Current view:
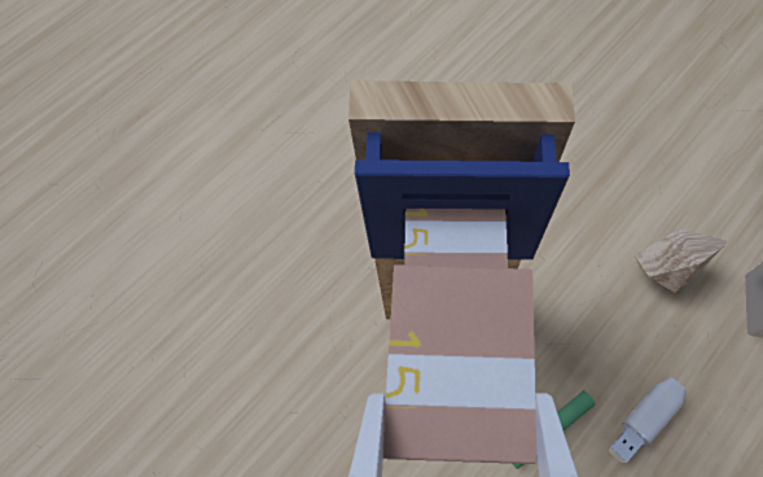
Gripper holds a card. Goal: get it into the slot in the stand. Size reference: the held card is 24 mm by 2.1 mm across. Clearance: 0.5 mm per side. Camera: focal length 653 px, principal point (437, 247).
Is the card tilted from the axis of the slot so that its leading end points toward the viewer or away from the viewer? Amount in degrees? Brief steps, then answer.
If it were straight, the card would be seen about 70° from end-on
It's seen about 71° from end-on
Its rear end leans 71 - 70 = 1° away from the viewer, so its leading end points toward the viewer
Answer: 1° toward

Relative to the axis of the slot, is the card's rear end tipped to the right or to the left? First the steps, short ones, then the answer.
Leading end at (462, 268)
30 mm back along its center line: (459, 448)
If it were straight, that would be at (465, 447)
The difference has a component of 6.4 px to the left
At about 6.35 px/mm, that's 6.4 / 6.35 = 1.0 mm
Its rear end leans asin(1.0 / 30) = 2° that way, so its leading end points to the right
Answer: left

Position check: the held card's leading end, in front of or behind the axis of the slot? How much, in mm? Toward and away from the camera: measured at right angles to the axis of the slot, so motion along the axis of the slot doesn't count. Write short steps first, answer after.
Leading end at (462, 268), slot at (457, 197)
Gap along the axis ≈ 28.0 mm
Pushed straight in, it lands at (460, 130)
Its miss has a component of 66.3 px toward the viewer
Scale that way ≈ 2.32 px/mm
Offset = 66.3 / 2.32 = 28.6 mm
Answer: 28.6 mm in front
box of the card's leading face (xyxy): [393, 264, 532, 272]
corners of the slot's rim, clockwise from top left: (402, 194), (511, 195), (510, 201), (403, 200)
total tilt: 2°
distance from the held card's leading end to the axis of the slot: 28.5 mm
